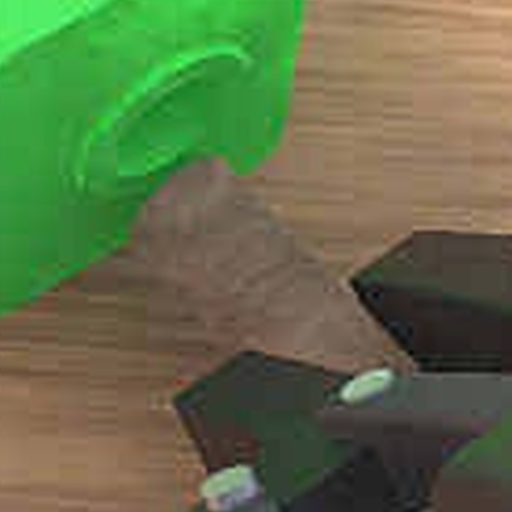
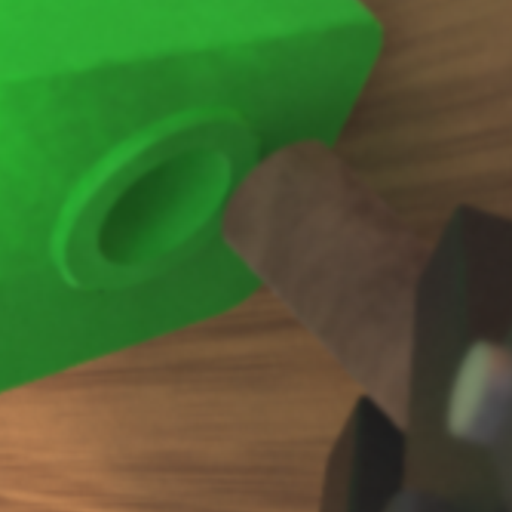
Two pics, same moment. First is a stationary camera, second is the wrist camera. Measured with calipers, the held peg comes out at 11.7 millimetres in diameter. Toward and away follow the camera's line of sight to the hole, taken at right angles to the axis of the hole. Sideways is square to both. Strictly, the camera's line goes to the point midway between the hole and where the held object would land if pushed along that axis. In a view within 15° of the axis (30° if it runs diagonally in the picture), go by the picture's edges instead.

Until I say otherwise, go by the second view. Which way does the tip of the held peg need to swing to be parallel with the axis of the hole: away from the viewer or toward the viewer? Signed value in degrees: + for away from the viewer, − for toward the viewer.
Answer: -2
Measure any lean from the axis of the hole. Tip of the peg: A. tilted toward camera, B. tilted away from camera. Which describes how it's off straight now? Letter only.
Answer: B
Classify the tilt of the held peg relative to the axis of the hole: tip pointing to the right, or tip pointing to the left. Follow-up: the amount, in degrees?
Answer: Left, 2°
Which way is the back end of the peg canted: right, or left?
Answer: It's canted right.
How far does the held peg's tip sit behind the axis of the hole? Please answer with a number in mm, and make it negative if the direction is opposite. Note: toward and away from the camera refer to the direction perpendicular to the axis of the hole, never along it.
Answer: +6.8
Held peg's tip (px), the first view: (178, 201)
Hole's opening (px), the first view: (168, 127)
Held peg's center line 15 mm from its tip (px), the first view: (280, 312)
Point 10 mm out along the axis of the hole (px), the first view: (232, 205)
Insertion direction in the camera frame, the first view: [-0.56, -0.76, 0.33]
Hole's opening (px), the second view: (166, 208)
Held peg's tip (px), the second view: (278, 195)
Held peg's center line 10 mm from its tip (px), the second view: (354, 273)
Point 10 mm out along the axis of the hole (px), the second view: (240, 297)
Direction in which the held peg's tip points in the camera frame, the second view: [-0.67, -0.66, 0.33]
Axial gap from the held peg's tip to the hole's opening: 2.0 mm
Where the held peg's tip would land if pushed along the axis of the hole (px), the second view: (263, 178)
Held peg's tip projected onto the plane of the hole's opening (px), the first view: (165, 185)
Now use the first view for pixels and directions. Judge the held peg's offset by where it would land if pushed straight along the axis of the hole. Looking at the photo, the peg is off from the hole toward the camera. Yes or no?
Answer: No
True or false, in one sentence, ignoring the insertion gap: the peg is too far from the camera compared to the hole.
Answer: True, it is too far from the camera.
